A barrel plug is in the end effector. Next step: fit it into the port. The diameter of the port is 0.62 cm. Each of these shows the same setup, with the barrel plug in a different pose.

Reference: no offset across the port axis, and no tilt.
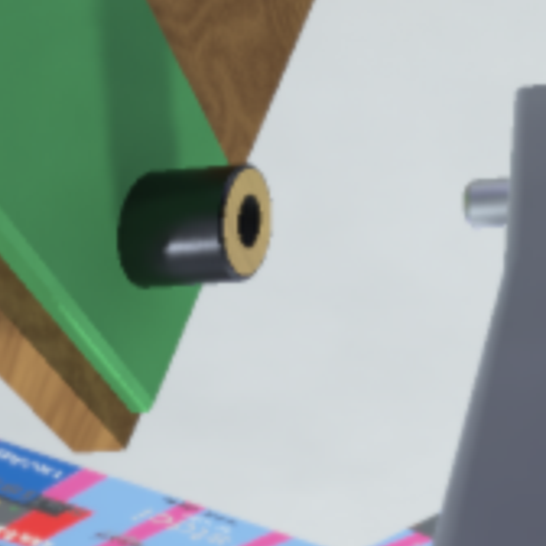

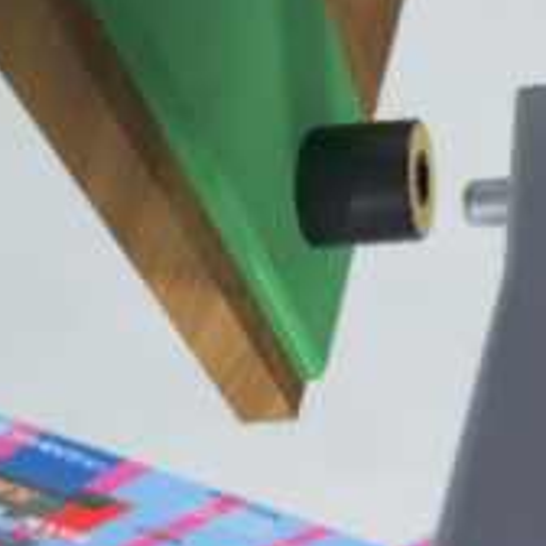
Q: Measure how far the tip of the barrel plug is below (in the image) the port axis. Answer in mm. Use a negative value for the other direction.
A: 3.3
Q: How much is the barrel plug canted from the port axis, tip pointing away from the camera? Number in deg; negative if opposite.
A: 0.0
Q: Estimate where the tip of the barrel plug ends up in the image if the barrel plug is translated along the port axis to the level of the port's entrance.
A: (433, 207)
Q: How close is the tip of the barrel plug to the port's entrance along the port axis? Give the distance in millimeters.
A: 3.9 mm

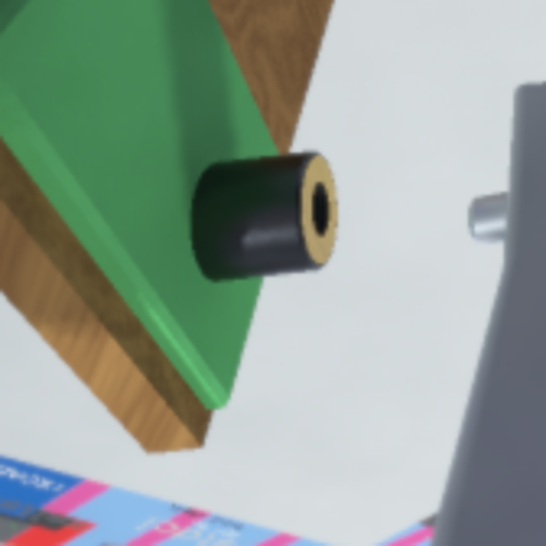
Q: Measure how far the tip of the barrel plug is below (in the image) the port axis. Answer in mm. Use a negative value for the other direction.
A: 3.5
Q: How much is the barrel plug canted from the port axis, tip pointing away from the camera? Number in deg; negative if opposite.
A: 5.4
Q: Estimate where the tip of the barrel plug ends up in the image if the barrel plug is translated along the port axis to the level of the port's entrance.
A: (328, 238)
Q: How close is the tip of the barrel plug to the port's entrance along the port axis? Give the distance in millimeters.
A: 17.1 mm

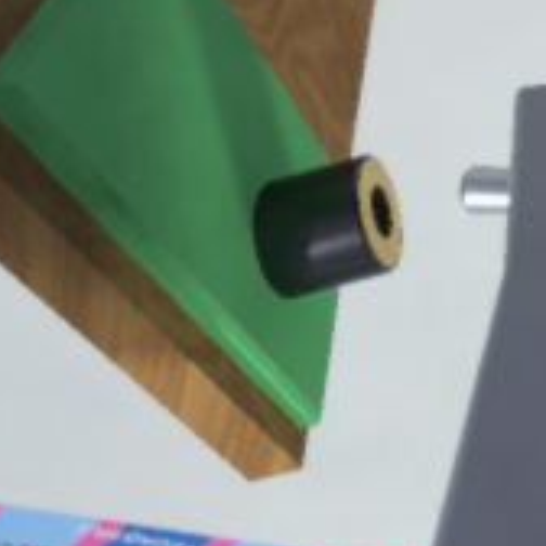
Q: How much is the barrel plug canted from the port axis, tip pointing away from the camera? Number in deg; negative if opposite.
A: 3.5
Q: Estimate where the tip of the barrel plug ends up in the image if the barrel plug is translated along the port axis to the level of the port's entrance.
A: (395, 208)
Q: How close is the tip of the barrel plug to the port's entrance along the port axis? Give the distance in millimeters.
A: 8.8 mm

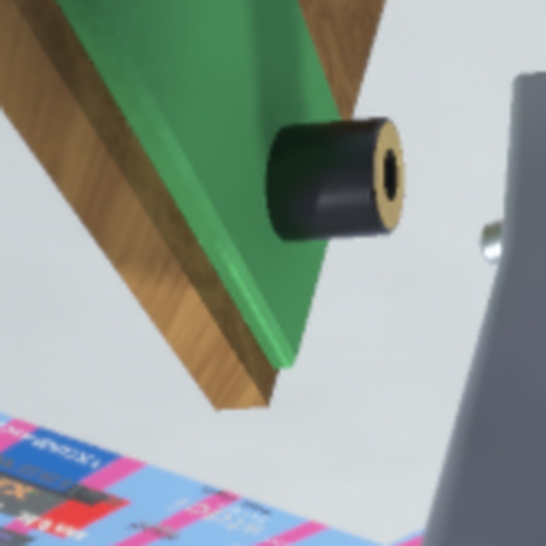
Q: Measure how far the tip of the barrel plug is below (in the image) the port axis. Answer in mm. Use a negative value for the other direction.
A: 9.3
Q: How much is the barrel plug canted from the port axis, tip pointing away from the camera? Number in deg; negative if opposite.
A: 15.0
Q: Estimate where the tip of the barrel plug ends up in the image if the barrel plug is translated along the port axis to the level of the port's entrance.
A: (407, 254)
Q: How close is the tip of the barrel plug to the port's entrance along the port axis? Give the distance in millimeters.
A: 9.8 mm

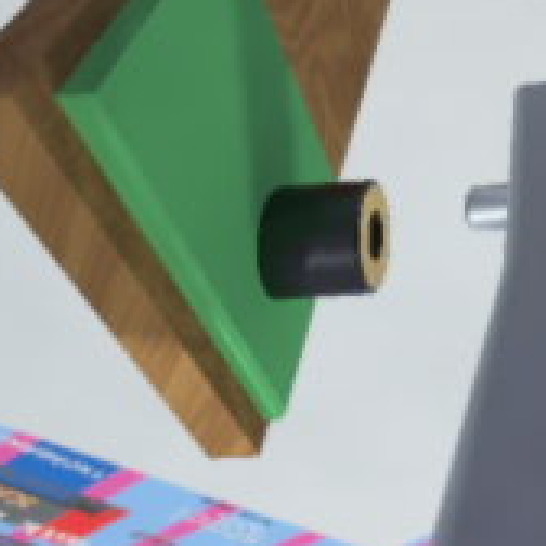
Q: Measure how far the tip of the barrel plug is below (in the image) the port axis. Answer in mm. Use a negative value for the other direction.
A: -2.1
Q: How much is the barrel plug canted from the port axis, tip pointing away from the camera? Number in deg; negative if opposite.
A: 6.3
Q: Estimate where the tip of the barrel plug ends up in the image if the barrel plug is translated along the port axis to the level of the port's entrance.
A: (368, 217)
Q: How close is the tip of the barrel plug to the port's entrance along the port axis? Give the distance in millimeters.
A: 12.2 mm

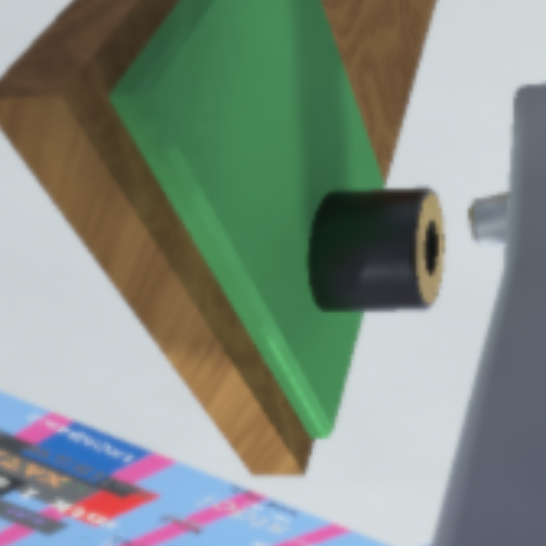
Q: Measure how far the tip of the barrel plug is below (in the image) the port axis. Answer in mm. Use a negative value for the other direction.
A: -2.4
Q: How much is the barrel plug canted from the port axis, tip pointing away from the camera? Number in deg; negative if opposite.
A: -2.2
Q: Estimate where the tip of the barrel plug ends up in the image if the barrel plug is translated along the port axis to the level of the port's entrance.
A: (430, 225)
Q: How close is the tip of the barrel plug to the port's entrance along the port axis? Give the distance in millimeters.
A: 4.9 mm

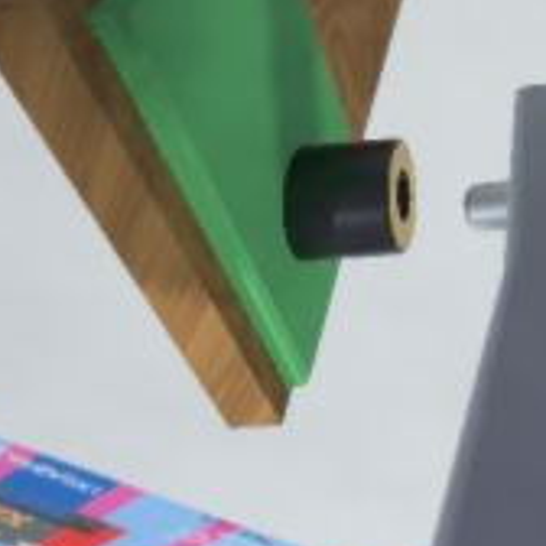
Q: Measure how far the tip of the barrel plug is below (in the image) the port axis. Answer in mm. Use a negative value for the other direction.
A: 2.1
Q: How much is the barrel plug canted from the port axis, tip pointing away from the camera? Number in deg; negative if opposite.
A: 1.8
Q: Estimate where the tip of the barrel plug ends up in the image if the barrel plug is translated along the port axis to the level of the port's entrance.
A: (402, 213)
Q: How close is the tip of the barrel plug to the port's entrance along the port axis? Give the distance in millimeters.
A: 7.8 mm
